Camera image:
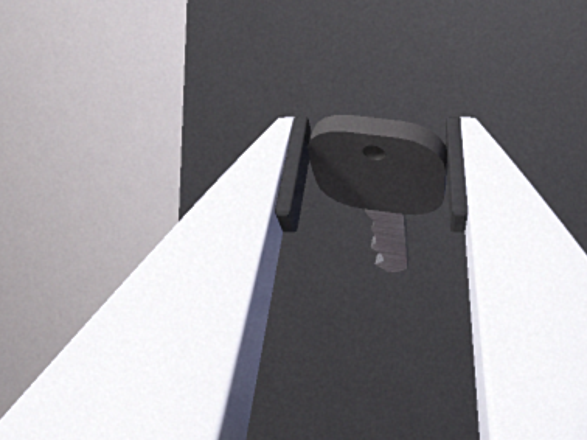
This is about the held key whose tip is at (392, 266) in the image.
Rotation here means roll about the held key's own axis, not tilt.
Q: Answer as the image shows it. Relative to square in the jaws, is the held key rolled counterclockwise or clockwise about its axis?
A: Clockwise
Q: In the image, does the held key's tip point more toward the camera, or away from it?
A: Away
